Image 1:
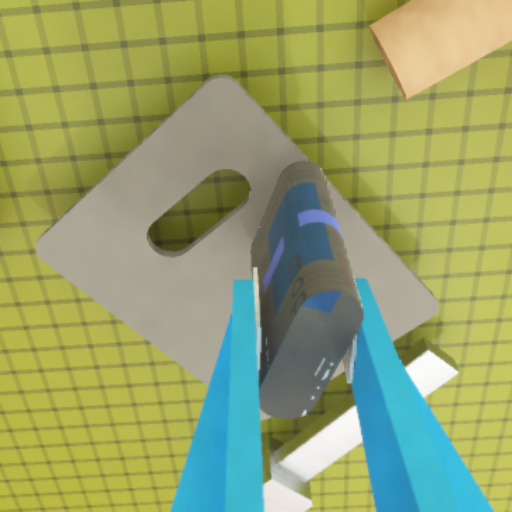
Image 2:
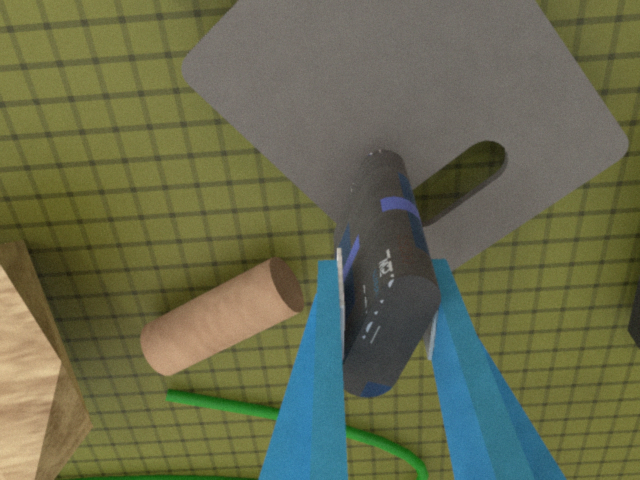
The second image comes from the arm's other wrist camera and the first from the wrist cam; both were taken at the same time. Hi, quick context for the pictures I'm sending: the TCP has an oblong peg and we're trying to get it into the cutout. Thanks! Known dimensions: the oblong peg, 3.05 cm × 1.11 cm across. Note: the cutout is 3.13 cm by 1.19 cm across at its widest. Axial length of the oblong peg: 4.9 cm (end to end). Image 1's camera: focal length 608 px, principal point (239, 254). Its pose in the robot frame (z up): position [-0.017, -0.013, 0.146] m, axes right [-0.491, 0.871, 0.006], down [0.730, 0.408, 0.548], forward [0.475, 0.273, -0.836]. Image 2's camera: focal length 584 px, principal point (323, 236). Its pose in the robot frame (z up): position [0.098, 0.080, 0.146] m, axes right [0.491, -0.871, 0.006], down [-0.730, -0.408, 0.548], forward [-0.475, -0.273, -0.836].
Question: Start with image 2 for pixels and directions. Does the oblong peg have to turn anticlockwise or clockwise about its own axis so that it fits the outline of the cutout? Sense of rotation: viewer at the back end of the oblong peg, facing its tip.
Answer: clockwise
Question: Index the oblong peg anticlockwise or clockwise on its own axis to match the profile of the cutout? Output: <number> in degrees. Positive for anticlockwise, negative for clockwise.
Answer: -29
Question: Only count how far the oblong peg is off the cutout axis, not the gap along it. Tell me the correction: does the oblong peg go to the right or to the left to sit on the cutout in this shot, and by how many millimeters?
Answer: To the right, 21 millimeters
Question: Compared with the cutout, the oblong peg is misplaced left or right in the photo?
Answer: Left
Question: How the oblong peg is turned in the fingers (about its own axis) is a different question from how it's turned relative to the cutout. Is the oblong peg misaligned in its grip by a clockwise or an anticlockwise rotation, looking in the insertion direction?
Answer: Clockwise
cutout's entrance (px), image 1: (197, 215)
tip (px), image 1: (287, 217)
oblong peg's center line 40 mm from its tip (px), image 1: (302, 325)
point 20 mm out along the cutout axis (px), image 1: (192, 259)
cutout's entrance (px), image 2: (452, 185)
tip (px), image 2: (368, 203)
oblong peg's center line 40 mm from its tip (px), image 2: (382, 307)
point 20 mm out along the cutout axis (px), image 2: (469, 227)
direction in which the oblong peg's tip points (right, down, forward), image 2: [-0.01, -0.55, 0.84]
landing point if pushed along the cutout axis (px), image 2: (366, 193)
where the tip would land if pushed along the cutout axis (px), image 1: (285, 207)
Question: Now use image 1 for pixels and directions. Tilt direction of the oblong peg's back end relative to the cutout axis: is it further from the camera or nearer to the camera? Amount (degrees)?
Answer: 0°
